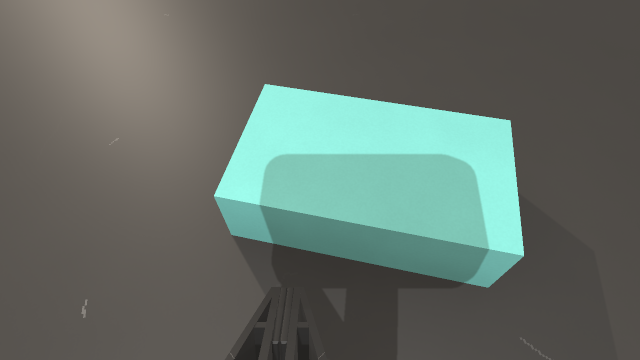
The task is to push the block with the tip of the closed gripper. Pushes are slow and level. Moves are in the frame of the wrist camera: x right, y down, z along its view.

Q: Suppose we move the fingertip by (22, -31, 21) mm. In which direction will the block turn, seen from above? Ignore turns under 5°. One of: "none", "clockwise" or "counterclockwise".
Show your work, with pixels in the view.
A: The push goes from (288, 307) to (356, 200).
In the view, it goes mostly up.
The center of mass is at (368, 178). Projected to the push's height, it's at (369, 173).
The push's line passes through the center of mass.
Pushing up, through the center of mass, slides it with almost no turn.
Answer: none
